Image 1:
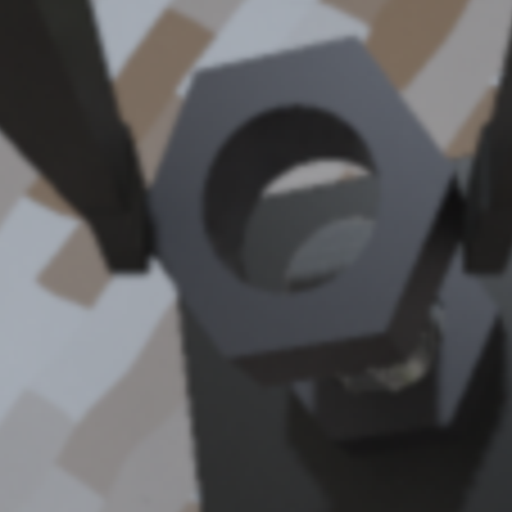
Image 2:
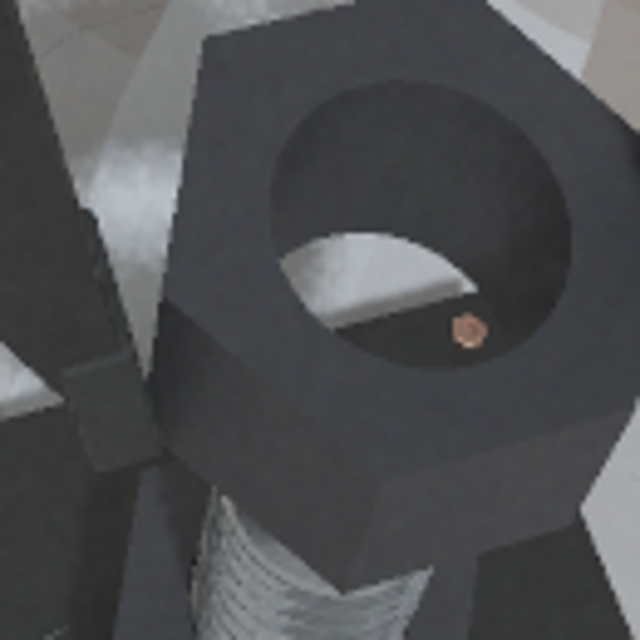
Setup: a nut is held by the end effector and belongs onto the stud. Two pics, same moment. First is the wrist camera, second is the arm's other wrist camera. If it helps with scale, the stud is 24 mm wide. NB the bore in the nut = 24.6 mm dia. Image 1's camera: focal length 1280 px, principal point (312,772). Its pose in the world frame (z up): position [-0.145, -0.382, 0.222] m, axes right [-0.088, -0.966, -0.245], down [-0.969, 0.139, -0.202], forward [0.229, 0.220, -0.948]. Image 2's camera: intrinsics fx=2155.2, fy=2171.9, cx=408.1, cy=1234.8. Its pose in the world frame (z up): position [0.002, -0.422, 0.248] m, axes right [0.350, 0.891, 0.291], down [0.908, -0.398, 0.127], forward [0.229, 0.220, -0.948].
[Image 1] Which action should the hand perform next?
It's lined up and straight, so push it straight on.
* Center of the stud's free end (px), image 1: (350,288)
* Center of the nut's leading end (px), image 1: (322,247)
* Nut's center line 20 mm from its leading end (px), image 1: (289,200)
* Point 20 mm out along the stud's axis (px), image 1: (324,251)
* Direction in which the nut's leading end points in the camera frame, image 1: [0.22, -0.09, 0.97]
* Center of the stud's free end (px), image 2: (337,483)
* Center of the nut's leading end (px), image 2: (376,363)
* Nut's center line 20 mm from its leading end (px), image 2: (421,226)
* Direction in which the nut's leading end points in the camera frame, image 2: [-0.19, 0.15, 0.97]
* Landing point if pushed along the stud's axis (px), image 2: (336,484)
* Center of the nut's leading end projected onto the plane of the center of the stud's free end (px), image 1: (351,288)
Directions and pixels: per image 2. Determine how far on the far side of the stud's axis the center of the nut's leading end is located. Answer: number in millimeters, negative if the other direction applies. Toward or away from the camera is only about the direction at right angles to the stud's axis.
-0.1
